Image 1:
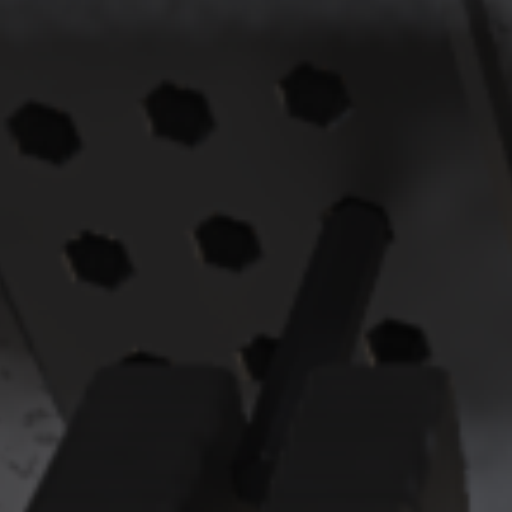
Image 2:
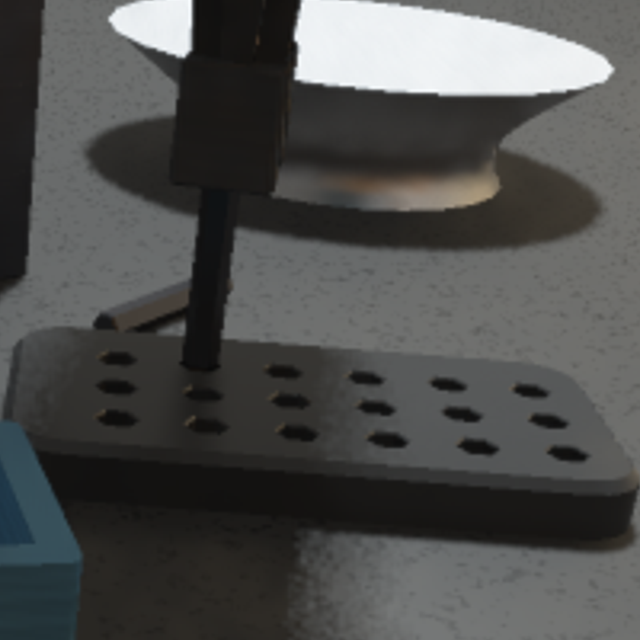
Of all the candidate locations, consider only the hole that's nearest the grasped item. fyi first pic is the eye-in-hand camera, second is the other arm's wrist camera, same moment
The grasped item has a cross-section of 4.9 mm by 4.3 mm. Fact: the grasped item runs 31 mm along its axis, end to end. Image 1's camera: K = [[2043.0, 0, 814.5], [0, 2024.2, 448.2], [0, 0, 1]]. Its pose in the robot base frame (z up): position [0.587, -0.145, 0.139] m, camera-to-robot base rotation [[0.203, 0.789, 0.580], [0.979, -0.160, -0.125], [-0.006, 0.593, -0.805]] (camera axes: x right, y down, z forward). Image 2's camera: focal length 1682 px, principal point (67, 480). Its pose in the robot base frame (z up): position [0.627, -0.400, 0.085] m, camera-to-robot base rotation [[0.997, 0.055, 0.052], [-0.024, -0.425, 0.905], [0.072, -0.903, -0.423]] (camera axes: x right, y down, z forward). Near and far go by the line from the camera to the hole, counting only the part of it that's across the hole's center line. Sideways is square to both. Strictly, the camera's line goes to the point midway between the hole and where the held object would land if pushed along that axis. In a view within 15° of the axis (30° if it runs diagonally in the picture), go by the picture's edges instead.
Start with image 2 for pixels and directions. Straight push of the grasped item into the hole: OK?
Not yet. Twist the grasped item 9 degrees counterclockwise, as seen from its tail end. Then push it straight in.
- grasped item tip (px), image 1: (358, 228)
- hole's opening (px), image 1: (357, 227)
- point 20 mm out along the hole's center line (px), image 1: (301, 379)
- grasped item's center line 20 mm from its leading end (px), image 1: (304, 381)
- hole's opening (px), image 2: (200, 364)
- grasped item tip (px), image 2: (199, 363)
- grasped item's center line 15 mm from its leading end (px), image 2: (213, 253)
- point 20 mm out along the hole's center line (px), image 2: (216, 216)
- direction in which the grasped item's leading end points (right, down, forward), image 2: [-0.08, 0.90, 0.42]
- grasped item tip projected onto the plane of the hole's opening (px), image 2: (199, 364)
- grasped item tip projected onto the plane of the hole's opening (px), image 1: (358, 227)
